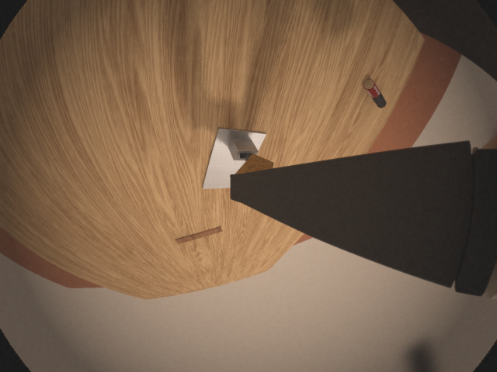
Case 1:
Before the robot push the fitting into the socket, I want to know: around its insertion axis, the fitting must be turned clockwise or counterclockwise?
Counterclockwise

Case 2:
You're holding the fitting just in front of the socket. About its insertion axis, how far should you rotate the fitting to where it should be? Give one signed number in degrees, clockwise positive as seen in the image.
-19°

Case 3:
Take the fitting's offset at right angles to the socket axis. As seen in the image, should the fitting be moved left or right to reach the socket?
Left

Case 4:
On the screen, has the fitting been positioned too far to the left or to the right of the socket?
It has been positioned too far to the right.

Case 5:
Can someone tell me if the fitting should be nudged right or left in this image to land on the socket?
It should be nudged left.
